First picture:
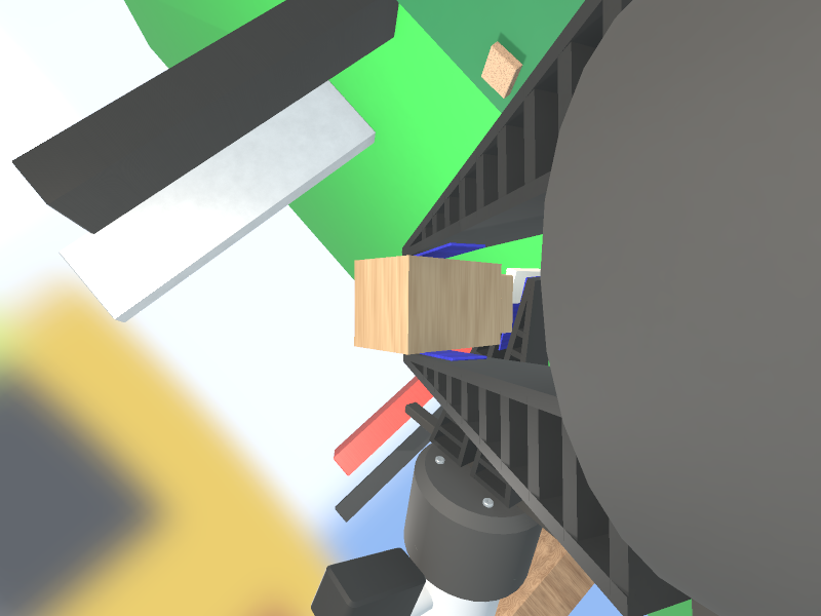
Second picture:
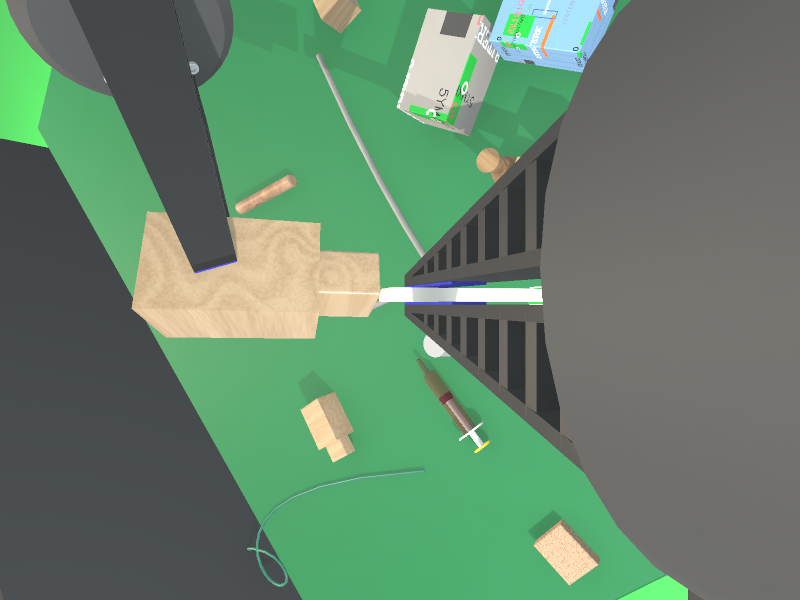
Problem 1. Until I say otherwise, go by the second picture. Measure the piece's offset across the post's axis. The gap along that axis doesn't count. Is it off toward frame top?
Yes

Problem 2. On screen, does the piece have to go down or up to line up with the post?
Down

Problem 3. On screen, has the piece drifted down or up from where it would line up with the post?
Up

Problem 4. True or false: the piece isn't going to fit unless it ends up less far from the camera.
False

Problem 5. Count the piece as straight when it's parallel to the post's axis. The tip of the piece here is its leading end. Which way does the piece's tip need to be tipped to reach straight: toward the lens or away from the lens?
Away from the lens, by 2°.

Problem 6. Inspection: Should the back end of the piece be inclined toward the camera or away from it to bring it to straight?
The back end should be inclined 2° toward the camera.

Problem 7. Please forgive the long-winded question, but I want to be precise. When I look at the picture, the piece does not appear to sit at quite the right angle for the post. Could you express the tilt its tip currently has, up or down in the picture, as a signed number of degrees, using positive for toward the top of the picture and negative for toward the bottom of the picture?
-2°

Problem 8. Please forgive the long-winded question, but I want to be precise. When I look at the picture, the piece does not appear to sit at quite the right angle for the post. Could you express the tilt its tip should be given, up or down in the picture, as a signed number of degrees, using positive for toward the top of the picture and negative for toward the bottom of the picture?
+2°

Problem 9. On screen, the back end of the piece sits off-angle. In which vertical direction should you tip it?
Down
